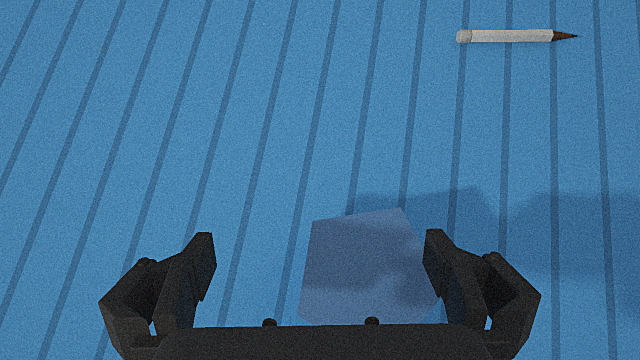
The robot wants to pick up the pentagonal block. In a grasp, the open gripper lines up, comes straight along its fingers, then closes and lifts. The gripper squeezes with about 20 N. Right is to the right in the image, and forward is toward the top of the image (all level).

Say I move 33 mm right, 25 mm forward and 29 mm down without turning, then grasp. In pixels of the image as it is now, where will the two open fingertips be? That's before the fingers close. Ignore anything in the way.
(287, 211) and (462, 209)

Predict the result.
It's held firmly, and lifts cleanly.
